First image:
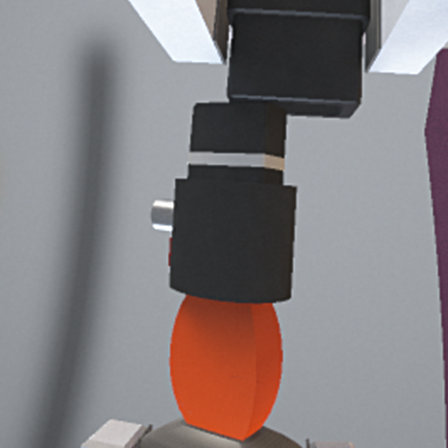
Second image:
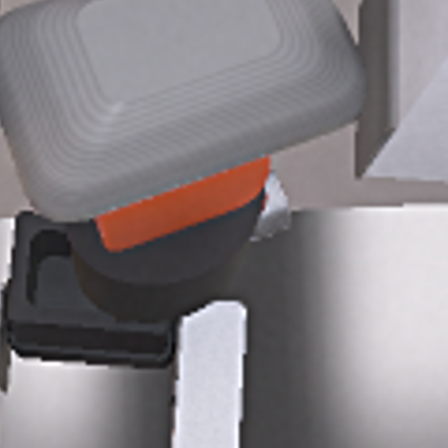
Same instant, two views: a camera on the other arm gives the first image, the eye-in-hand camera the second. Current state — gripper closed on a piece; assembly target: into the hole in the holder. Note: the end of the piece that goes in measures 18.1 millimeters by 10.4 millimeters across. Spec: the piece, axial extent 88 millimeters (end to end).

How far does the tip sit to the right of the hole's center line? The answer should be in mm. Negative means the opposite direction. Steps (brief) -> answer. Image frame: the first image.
Tip at (240, 106), hole at (293, 108)
Gap along the axis ≈ 0.2 mm
Pushed straight in, it lands at (240, 105)
Its miss has a component of 53.1 px to the left
Scale that way ≈ 4.74 px/mm
Offset = 53.1 / 4.74 = 11.2 mm
Final answer: -11.2

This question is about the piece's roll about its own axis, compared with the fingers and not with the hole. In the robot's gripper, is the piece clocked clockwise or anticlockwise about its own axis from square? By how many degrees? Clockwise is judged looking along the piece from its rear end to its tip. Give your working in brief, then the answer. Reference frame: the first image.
Across its tip, its midline runs from (206, 107) to (276, 105)
Square in the fingers, that would run from (200, 103) to (281, 108)
So it's rolled about 25° anticlockwise
Final answer: Anticlockwise, 25°

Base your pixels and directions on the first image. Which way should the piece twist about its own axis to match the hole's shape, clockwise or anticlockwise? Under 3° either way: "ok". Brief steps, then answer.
Across its tip, its midline runs from (206, 107) to (276, 105)
Matched to the hole, that would run from (200, 103) to (281, 108)
So it's rolled about 25° anticlockwise
Final answer: Clockwise

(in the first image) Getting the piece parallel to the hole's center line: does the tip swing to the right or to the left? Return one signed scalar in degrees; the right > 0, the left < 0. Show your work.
Tip at (240, 106)
50 mm back along its center line: (226, 341)
If it were straight, that would be at (226, 341)
The difference has a component of 0.0 px to the right
At about 4.83 px/mm, that's 0.0 / 4.83 = 0.0 mm
Its rear end leans asin(0.0 / 50) = 0° that way
Final answer: 0

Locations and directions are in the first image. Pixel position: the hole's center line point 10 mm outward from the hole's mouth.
(290, 156)

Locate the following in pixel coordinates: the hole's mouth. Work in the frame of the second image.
(90, 271)

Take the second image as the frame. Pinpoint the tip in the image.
(159, 278)

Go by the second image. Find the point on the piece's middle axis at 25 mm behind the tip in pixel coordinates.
(162, 234)

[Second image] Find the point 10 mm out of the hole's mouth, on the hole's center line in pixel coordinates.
(88, 255)

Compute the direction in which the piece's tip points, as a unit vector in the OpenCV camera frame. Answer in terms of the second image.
[-0.03, 0.34, 0.94]

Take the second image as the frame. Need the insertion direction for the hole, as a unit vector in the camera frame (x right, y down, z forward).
[-0.03, 0.34, 0.94]

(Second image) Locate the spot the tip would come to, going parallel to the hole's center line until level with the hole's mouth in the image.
(159, 279)

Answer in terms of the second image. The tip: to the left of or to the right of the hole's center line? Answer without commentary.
Right
